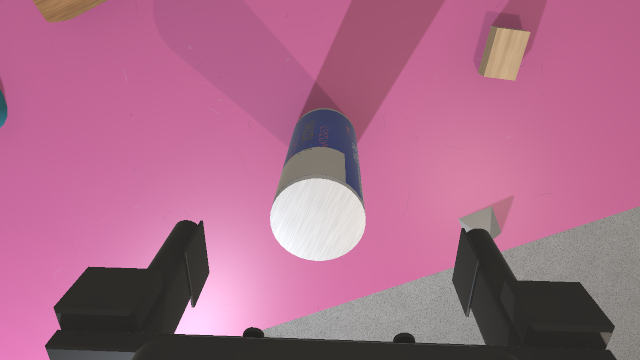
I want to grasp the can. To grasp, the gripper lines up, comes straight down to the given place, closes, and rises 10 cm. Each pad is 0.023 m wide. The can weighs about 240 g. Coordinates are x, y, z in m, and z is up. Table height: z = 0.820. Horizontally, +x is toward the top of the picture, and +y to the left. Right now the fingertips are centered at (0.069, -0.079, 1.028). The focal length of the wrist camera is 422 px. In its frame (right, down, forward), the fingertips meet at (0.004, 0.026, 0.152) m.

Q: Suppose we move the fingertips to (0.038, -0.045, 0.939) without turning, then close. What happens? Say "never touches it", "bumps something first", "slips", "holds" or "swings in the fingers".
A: bumps something first

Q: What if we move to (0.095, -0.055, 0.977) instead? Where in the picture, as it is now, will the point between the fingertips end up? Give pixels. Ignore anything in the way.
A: (278, 134)

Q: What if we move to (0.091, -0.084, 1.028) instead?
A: (343, 196)

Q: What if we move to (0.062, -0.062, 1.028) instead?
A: (281, 264)

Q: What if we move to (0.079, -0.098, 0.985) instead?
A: (373, 175)

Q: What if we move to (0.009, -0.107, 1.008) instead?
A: (388, 333)

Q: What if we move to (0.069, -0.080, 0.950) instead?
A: (333, 164)

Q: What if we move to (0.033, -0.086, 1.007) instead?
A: (344, 289)

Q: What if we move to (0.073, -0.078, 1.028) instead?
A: (325, 240)
